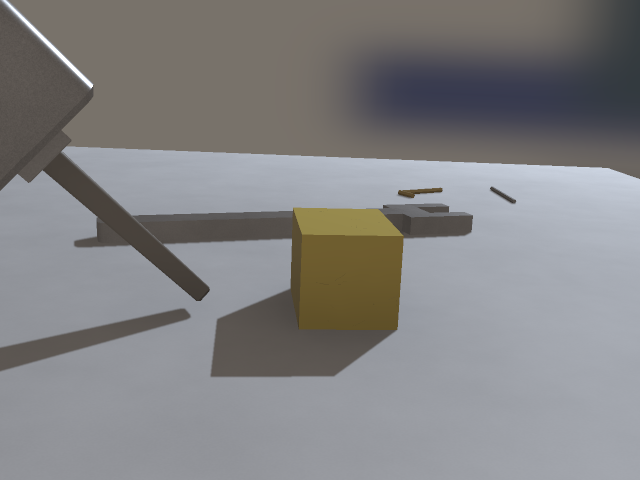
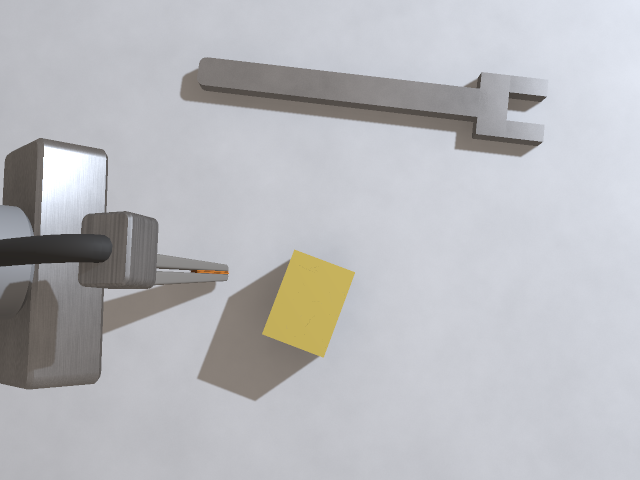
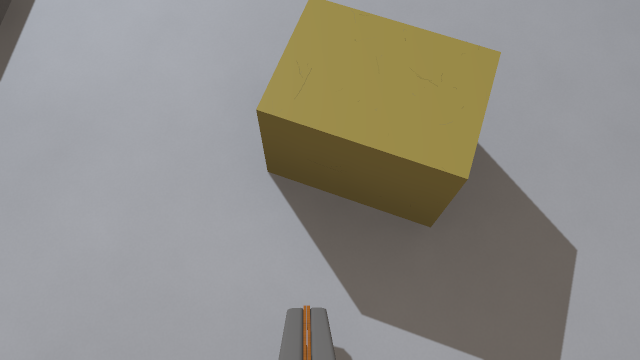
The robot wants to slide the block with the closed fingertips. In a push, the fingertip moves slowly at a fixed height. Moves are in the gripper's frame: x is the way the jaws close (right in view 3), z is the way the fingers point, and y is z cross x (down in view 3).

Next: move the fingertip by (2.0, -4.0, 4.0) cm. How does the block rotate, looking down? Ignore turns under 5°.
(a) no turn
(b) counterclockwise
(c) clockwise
a

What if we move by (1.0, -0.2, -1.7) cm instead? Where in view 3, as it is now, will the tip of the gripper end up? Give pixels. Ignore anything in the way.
(341, 346)

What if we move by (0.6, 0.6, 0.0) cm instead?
(324, 330)
